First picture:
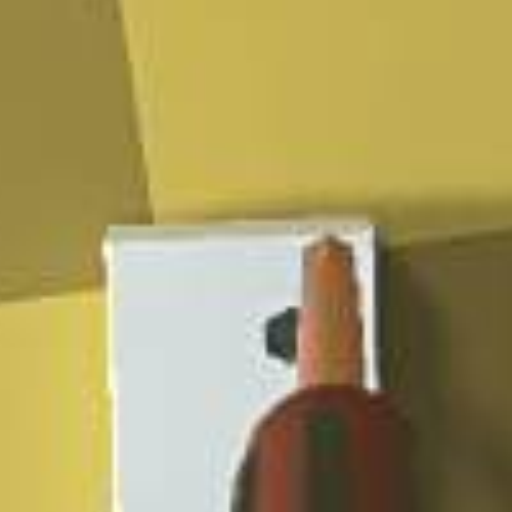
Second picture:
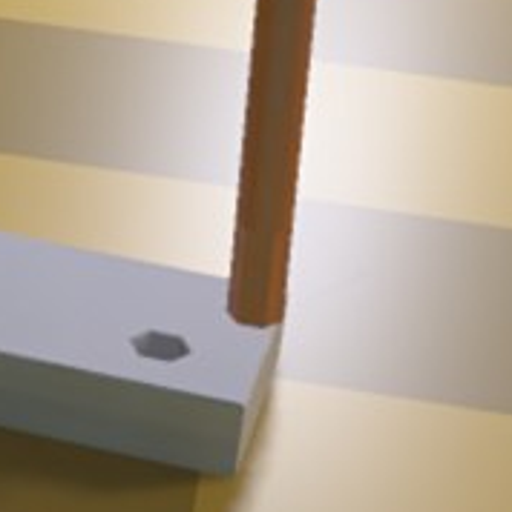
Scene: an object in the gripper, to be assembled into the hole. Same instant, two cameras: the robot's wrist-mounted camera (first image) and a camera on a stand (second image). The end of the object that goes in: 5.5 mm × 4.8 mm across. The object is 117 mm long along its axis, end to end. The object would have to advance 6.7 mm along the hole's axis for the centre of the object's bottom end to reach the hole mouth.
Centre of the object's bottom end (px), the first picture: [328, 260]
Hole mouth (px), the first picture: [294, 337]
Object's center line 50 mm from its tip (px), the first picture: [333, 446]
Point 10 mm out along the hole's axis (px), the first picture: [300, 364]
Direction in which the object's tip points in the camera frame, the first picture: [0.04, -0.21, 0.98]
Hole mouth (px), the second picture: [159, 345]
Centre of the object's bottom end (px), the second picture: [254, 318]
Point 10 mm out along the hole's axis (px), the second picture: [171, 256]
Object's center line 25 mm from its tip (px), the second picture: [279, 72]
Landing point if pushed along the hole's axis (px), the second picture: [245, 379]
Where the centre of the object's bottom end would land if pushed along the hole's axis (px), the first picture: [323, 244]

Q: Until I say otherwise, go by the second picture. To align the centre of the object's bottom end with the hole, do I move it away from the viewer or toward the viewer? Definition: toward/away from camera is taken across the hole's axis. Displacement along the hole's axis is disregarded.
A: Away

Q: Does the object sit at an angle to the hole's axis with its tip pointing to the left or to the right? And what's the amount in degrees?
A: Right, 2 degrees

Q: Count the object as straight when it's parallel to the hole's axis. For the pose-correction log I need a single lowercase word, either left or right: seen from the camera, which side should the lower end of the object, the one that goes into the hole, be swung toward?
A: left

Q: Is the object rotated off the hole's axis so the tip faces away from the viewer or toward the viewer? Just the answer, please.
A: Toward

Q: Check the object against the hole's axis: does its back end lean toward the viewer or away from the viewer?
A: Away
